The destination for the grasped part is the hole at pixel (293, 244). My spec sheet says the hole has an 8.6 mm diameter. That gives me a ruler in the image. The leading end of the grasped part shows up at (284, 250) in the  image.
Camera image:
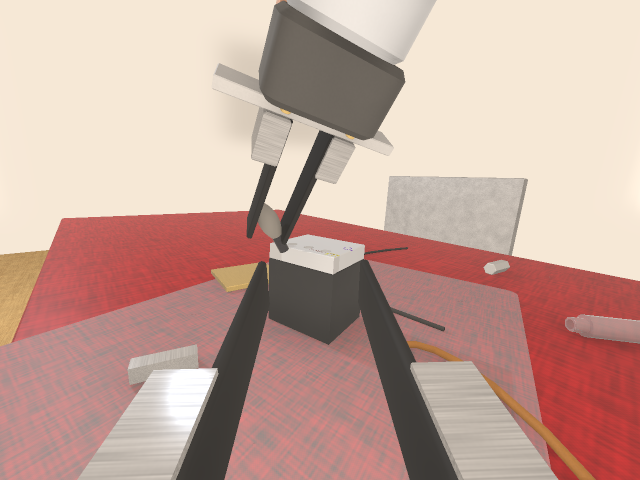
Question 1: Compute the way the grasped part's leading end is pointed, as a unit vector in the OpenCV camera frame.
[0.38, 0.83, 0.41]

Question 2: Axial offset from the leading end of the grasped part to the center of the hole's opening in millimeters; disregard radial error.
1.9 mm

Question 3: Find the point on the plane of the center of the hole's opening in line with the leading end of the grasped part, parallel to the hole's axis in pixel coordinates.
(284, 252)

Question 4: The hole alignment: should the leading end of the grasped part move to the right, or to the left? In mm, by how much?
6.8 mm right

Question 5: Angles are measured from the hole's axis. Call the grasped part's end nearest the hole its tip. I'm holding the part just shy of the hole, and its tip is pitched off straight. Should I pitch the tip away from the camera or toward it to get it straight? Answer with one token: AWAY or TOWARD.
TOWARD

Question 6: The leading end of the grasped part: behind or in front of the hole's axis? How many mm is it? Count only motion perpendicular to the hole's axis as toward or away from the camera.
Can't tell exactly from this view: probably between 34.0 mm in front and 18.0 mm in front. I'd look again from closer, or from another side.

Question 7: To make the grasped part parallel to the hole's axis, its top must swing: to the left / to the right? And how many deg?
26 degrees right

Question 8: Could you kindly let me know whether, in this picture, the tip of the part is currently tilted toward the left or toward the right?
The tip is tilted toward the right.
